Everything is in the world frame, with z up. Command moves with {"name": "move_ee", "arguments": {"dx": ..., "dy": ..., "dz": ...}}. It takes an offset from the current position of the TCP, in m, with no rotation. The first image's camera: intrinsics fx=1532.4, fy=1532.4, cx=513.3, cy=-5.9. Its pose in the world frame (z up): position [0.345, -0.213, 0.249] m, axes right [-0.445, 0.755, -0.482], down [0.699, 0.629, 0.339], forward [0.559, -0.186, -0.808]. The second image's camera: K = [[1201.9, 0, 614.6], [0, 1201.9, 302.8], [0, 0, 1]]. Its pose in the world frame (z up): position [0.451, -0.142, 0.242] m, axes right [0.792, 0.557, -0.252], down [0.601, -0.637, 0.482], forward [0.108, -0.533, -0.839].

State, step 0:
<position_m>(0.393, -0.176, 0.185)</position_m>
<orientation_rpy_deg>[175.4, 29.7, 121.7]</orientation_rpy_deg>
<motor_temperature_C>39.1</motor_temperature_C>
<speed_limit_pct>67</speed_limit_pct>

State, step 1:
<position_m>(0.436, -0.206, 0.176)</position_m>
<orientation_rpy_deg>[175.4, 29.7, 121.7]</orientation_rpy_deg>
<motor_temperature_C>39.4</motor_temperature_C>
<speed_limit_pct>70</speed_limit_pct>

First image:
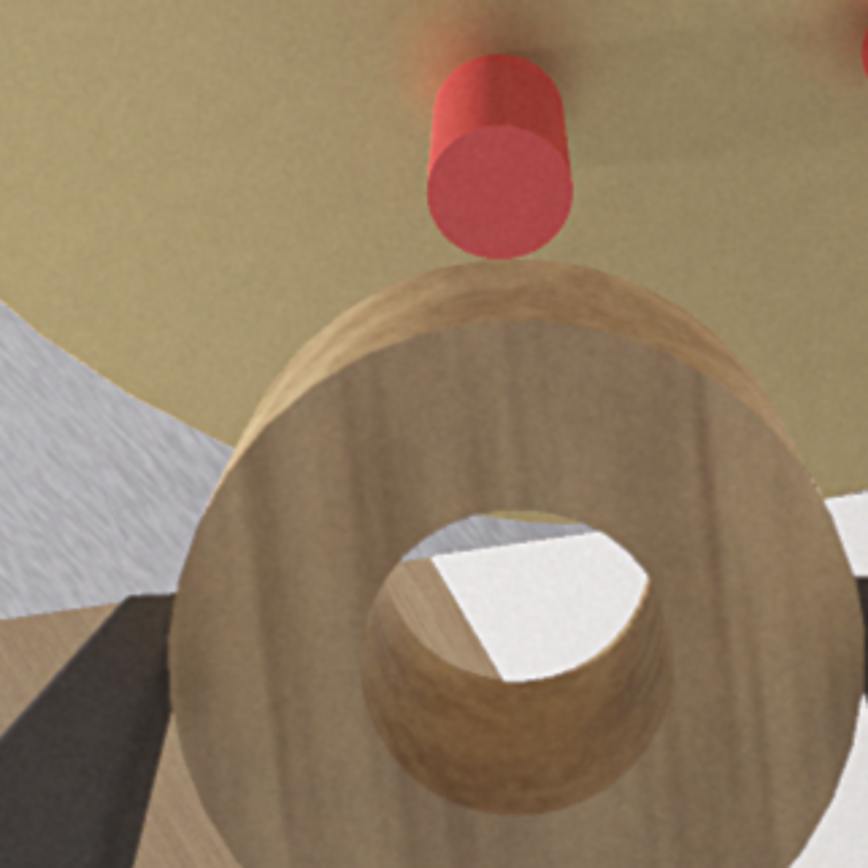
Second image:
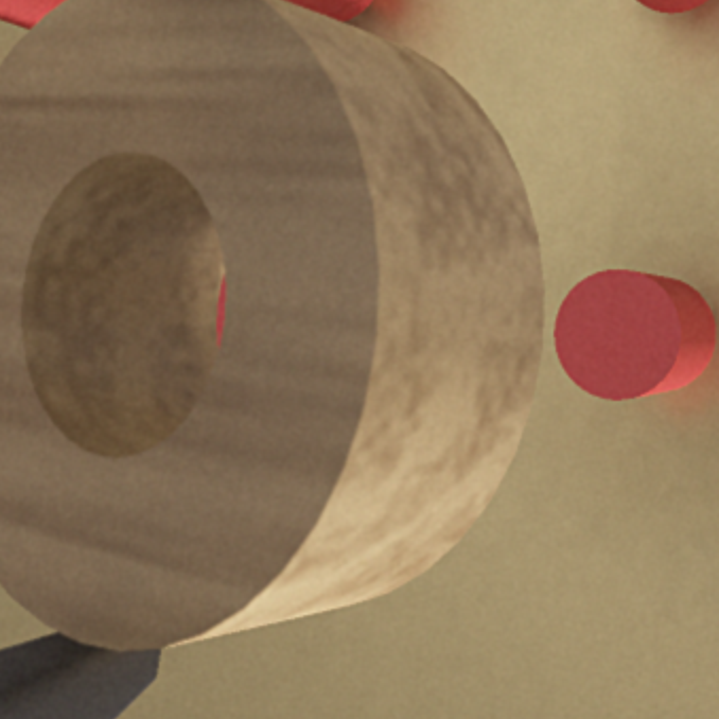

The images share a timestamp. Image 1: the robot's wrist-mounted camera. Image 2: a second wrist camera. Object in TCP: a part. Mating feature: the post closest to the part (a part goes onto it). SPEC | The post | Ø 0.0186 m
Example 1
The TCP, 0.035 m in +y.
{"name": "move_ee", "arguments": {"dx": 0.000, "dy": 0.035, "dz": 0.000}}
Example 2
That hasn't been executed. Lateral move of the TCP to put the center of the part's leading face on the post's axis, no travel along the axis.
{"name": "move_ee", "arguments": {"dx": 0.005, "dy": 0.002, "dz": 0.001}}
